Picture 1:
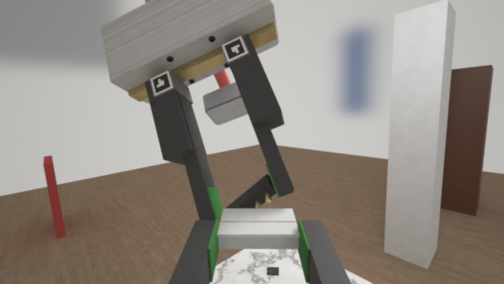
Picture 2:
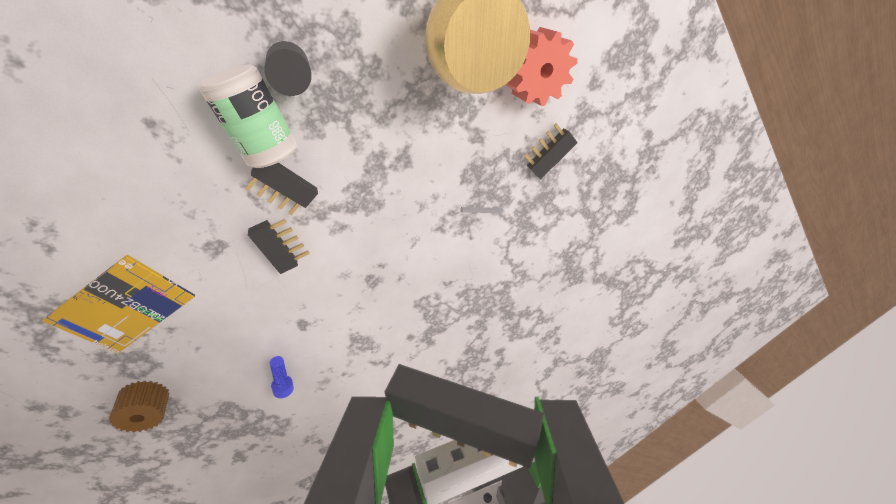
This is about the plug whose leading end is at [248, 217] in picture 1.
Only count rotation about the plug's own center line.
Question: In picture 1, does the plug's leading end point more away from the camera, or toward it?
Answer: toward

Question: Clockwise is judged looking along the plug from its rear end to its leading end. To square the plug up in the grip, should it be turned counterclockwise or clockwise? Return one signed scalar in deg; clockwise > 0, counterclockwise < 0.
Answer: -19
